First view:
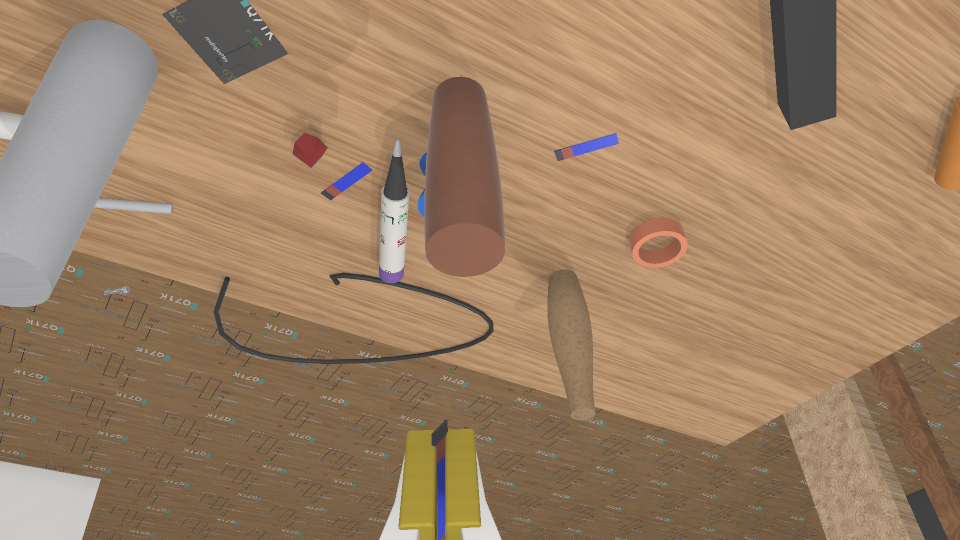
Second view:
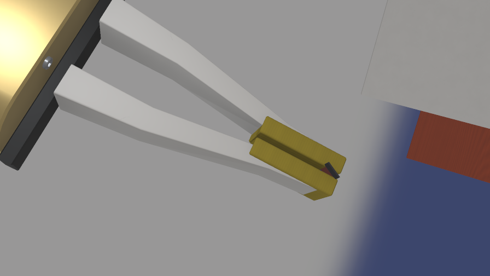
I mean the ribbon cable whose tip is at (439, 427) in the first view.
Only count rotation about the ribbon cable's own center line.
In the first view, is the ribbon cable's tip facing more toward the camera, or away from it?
toward
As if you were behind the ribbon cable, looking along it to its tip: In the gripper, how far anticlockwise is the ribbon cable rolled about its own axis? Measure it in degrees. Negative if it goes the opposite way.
28
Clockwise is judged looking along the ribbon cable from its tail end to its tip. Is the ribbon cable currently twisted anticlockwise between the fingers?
yes
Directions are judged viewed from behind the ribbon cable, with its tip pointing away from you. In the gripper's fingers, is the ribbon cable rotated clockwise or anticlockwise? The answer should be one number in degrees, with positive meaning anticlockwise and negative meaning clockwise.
28
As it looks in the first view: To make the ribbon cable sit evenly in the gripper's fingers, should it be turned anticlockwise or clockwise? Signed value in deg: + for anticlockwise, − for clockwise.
28
